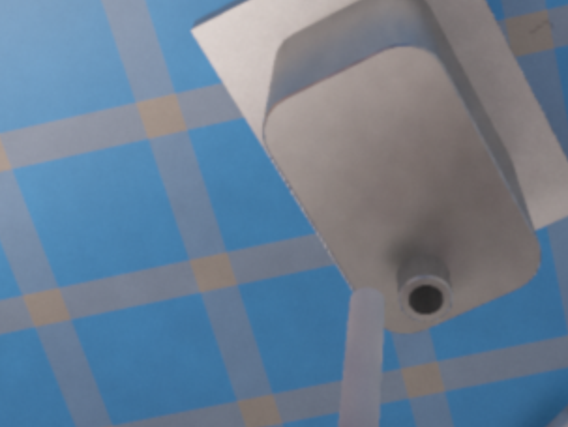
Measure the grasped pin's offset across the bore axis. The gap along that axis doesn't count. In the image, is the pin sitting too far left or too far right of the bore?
Left
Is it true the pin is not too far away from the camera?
Yes
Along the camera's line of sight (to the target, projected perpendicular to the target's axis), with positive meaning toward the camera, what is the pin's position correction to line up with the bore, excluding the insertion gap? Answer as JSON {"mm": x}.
{"mm": -3.9}
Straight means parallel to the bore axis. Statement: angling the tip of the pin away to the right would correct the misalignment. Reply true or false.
false
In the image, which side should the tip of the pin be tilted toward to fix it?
Left
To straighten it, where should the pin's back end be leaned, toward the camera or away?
It should be leaned toward the camera.
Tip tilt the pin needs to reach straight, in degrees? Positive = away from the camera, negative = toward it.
+7°
